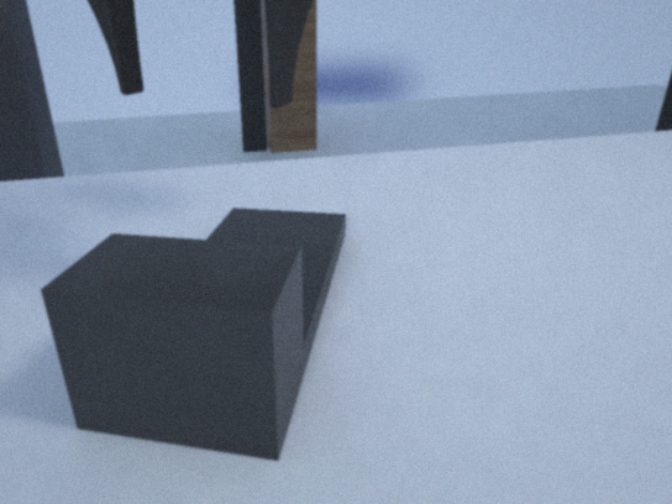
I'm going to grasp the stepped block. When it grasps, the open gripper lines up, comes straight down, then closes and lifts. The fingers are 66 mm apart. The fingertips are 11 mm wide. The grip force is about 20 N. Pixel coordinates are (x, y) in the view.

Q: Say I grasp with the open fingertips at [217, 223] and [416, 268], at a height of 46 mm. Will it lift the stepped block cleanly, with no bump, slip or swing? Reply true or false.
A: false
